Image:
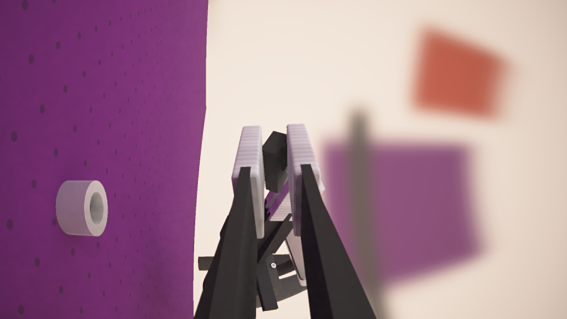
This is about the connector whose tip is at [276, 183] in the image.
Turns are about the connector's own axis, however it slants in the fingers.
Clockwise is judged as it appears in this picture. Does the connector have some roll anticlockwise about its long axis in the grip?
No
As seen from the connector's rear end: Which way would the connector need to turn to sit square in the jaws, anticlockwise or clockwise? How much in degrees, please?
Anticlockwise, 26 degrees
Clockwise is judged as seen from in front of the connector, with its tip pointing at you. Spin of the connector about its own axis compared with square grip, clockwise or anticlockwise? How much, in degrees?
Anticlockwise, 26 degrees
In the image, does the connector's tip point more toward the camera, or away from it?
Away
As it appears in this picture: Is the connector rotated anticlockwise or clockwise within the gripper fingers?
Clockwise
